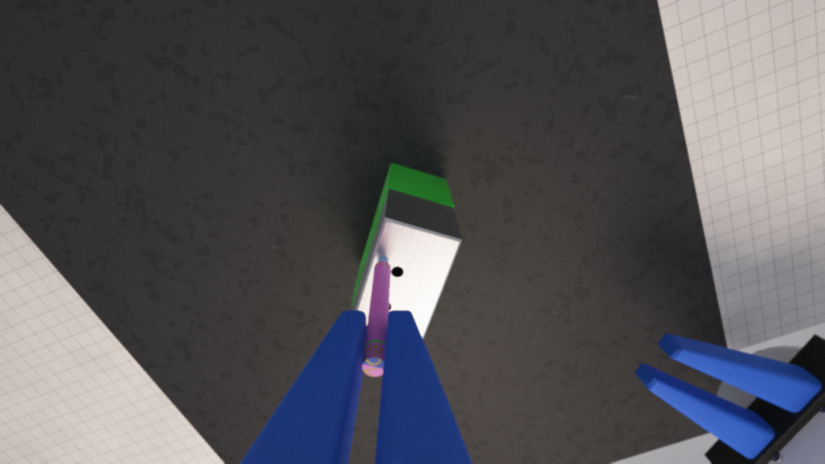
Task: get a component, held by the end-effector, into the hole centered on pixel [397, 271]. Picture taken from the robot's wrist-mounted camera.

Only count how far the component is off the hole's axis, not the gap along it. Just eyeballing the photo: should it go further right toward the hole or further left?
It should go further right.
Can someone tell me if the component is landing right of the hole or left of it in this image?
It's landing left of it.
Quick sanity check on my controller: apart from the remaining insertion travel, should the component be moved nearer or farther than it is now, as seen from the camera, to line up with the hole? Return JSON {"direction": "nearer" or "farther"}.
{"direction": "farther"}
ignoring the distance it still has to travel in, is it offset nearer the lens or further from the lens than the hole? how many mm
nearer the lens, 5 mm
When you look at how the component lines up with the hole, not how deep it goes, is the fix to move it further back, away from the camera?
Yes
